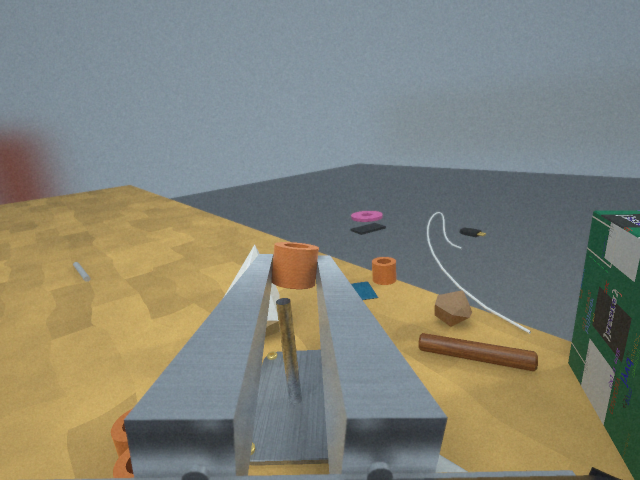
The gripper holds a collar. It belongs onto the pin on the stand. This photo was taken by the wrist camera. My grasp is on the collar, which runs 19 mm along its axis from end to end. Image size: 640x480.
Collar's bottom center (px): [293, 283]
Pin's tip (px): [283, 301]
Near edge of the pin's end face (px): [283, 304]
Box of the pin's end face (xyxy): [275, 297, 290, 304]
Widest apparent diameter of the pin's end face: 15 px
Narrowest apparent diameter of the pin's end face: 7 px
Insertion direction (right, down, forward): [0.08, 0.95, 0.31]
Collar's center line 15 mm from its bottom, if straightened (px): [290, 254]
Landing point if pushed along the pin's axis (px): [294, 295]

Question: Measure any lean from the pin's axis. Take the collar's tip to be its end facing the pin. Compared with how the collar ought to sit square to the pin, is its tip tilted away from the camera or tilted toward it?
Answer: Toward it

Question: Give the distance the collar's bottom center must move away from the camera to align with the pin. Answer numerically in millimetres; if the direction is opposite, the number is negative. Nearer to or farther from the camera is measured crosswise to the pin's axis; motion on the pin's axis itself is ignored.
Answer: -4

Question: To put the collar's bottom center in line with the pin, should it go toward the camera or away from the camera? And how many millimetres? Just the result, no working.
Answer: Toward, 4 mm

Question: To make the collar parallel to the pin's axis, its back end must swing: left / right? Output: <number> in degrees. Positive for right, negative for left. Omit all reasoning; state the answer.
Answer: -12

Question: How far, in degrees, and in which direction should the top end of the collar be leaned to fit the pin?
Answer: 12° to the left
